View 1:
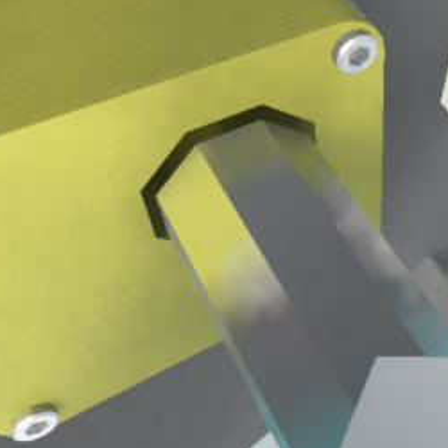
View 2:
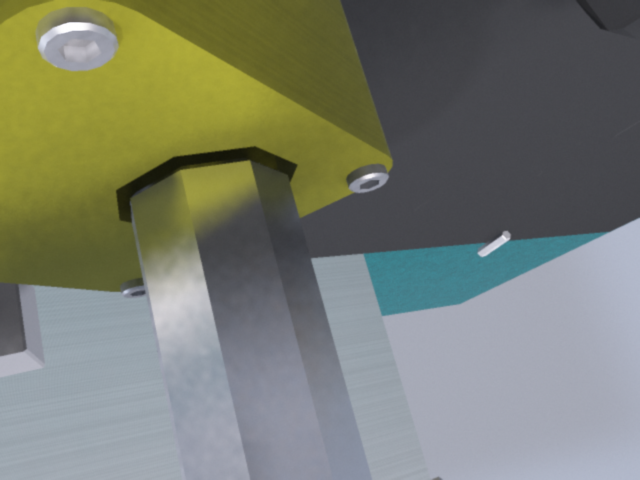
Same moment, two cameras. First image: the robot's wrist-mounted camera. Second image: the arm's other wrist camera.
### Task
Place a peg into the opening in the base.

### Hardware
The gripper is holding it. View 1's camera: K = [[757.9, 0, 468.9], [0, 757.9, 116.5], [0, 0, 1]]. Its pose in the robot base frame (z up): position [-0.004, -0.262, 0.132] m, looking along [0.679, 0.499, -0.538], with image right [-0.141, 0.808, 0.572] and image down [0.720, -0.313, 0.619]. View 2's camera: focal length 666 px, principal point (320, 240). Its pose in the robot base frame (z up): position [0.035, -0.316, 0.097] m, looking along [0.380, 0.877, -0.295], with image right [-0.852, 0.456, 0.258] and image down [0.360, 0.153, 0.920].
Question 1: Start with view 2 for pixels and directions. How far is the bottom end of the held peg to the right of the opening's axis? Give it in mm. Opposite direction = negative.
0.0
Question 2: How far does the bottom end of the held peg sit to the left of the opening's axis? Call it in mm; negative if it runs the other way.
0.0
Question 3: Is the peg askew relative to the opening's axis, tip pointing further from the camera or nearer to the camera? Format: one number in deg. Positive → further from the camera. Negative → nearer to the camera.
0
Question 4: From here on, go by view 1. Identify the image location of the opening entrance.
(236, 179)
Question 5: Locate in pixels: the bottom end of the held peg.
(236, 180)
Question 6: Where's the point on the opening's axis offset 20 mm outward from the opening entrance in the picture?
(295, 275)
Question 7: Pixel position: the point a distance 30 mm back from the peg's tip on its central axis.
(331, 331)
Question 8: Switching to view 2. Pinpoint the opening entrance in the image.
(207, 192)
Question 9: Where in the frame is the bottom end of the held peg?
(207, 193)
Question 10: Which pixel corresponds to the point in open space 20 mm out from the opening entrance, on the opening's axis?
(236, 317)
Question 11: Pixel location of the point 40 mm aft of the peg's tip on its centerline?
(270, 460)
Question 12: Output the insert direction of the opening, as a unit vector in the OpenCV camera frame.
[-0.26, -0.92, 0.29]
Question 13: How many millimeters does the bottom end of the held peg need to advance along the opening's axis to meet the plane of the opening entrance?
0.2 mm
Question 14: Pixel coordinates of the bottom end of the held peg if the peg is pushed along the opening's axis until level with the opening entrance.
(207, 192)
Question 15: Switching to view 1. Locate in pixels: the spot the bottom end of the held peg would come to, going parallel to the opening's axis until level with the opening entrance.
(236, 179)
